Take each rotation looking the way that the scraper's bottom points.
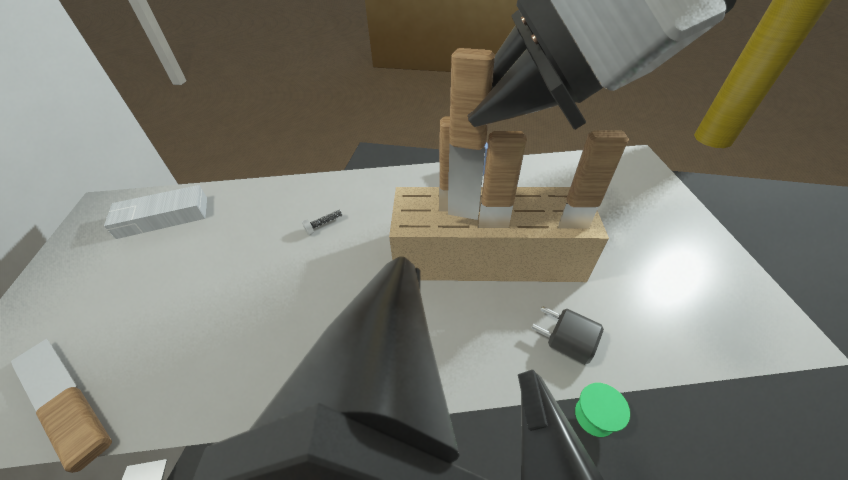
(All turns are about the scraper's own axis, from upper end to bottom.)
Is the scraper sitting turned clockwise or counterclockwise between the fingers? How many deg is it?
clockwise, 15 deg
